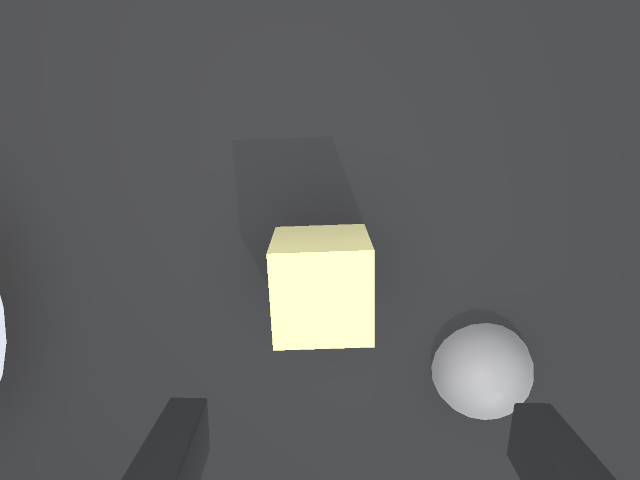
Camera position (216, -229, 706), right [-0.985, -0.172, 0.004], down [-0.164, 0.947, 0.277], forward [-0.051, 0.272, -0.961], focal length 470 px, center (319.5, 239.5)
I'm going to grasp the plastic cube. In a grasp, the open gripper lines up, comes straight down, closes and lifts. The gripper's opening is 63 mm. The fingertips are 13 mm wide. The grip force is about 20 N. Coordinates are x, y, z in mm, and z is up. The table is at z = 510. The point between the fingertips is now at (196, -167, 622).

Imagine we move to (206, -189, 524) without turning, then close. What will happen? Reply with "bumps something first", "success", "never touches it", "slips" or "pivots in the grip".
never touches it

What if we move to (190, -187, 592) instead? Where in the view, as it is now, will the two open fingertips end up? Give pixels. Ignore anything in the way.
(270, 285) and (511, 290)

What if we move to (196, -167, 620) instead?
(210, 418) and (506, 423)

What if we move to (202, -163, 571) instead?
(227, 326) and (427, 329)

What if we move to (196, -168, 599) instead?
(229, 360) and (476, 364)
